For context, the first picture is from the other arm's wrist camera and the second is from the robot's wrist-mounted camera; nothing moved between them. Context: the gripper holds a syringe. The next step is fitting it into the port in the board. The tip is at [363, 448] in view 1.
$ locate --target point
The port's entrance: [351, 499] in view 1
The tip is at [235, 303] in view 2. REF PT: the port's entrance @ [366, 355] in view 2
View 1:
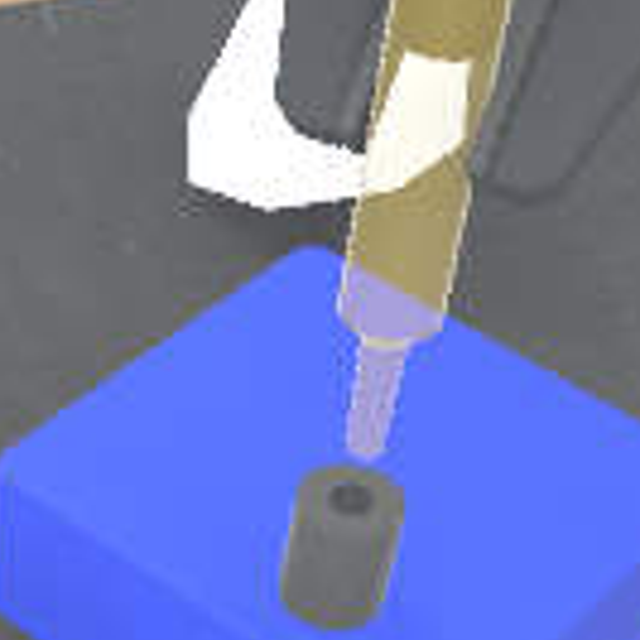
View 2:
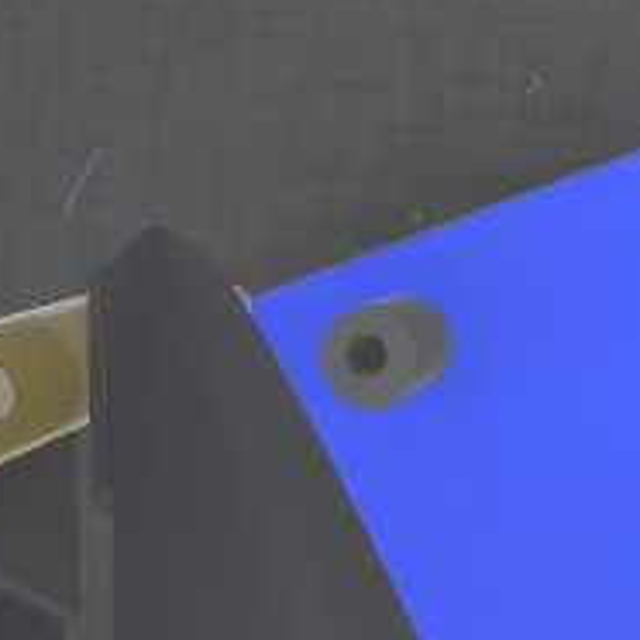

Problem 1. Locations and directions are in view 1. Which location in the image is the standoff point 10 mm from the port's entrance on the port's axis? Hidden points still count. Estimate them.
[365, 435]

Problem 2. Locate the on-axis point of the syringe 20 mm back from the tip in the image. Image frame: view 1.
[394, 292]

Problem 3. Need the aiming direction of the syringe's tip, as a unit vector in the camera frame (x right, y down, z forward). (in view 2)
[0.43, -0.20, 0.88]

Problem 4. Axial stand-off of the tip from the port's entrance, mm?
18.6 mm

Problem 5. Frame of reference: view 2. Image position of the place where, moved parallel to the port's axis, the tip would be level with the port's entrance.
[296, 289]

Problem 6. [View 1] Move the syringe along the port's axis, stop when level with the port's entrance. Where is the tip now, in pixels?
[336, 570]

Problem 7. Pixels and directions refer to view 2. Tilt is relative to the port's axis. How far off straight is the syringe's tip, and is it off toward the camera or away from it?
3°, away from the camera

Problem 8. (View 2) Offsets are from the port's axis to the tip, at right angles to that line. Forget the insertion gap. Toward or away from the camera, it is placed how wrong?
Too far away from the camera

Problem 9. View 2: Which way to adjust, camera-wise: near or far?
Near.

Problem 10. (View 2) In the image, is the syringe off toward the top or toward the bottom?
Top

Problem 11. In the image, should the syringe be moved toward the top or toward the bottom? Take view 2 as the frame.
Bottom

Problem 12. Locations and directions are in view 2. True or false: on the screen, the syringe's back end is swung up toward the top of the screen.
False
